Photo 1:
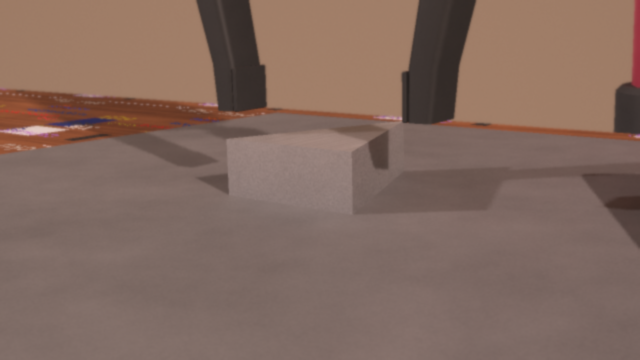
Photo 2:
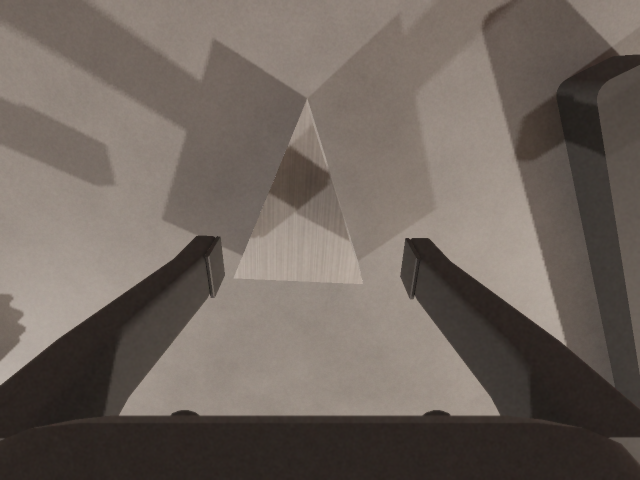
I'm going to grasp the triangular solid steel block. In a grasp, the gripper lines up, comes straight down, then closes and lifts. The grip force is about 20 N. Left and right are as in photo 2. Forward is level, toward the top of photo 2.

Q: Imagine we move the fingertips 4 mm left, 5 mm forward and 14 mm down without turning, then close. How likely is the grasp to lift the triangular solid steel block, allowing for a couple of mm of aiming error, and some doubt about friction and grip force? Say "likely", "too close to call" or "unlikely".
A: likely

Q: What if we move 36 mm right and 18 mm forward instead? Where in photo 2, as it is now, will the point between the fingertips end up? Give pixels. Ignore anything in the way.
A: (409, 215)

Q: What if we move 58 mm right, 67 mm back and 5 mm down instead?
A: (432, 372)
